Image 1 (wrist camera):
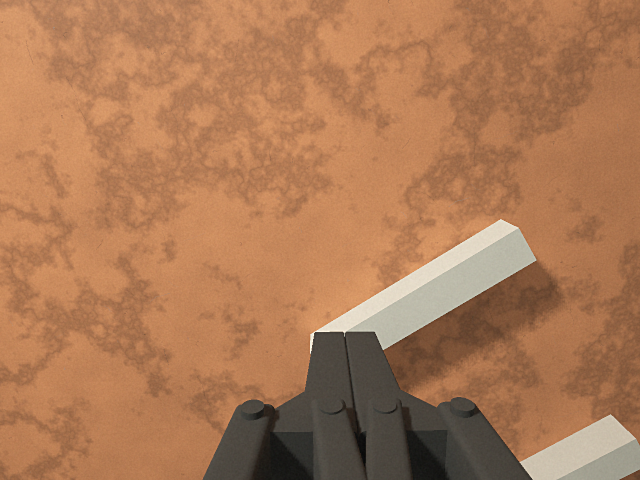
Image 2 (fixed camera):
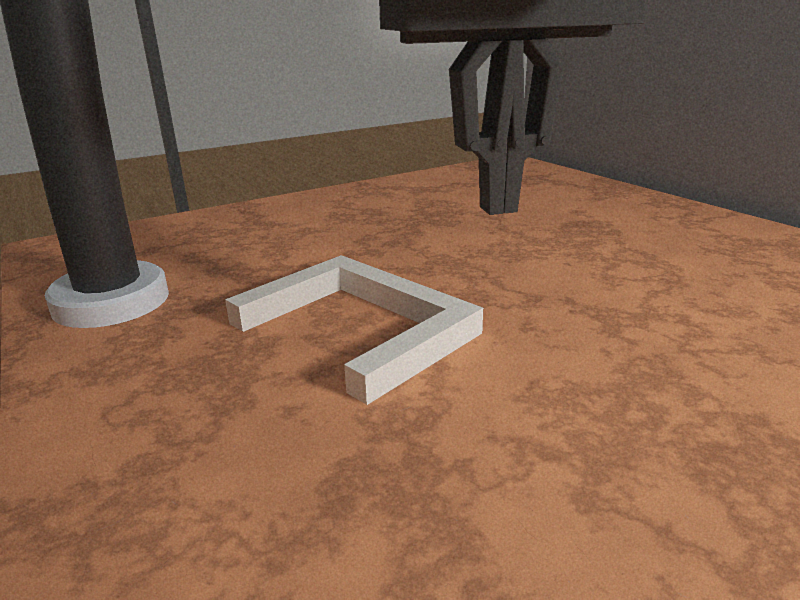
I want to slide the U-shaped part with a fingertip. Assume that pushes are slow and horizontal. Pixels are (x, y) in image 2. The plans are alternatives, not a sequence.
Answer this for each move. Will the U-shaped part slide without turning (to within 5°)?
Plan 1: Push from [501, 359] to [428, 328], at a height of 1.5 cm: Yes.
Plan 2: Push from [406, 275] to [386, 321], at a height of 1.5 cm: No.
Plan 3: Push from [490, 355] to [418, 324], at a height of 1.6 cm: Yes.
